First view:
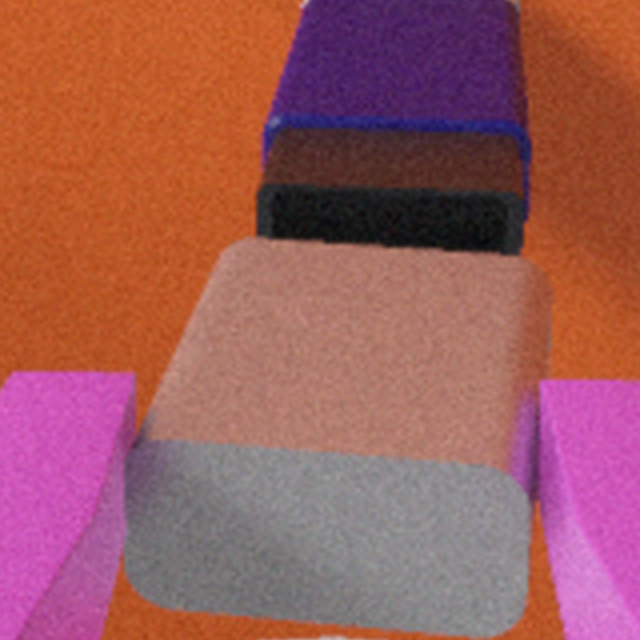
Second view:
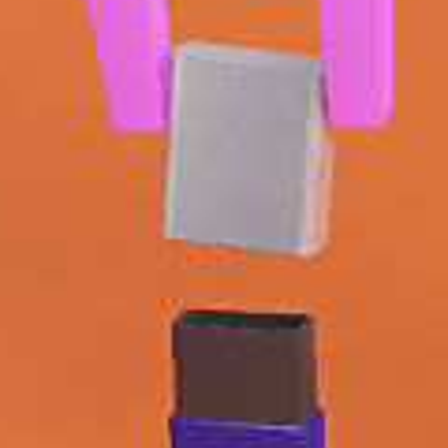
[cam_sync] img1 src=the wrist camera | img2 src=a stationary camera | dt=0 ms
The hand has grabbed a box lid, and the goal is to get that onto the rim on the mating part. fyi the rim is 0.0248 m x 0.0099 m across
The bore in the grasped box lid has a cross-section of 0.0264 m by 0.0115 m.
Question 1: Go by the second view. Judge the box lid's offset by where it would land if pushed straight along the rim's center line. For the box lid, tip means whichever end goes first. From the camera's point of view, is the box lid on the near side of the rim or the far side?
The far side.
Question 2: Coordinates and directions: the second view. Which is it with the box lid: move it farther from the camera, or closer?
Move it closer to the camera, 2.0 mm.
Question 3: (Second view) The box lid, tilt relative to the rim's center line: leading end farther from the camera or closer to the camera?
Closer
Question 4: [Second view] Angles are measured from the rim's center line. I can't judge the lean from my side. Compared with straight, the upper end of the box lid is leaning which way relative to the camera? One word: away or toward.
away
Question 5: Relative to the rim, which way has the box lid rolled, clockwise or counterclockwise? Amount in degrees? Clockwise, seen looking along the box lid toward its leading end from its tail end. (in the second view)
0.0°
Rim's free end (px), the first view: (388, 238)
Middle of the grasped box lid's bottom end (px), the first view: (382, 319)
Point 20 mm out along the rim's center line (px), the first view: (379, 323)
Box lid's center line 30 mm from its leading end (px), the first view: (329, 513)
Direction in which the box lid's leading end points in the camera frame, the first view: [0.14, -0.32, 0.94]
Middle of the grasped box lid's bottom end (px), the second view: (242, 239)
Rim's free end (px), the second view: (243, 320)
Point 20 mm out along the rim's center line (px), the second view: (239, 213)
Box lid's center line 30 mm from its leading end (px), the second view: (254, 75)
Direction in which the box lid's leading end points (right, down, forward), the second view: [-0.07, 0.98, 0.17]
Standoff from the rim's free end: 14.5 mm
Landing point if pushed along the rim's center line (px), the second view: (245, 316)
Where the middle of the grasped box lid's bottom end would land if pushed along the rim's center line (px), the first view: (389, 258)
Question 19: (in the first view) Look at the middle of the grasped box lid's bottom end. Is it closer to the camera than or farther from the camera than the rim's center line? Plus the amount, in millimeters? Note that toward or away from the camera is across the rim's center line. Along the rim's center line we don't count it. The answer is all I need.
Farther, 2.0 mm
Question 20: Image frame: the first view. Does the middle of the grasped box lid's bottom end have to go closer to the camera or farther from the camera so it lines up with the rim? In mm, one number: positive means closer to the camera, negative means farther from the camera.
2.0
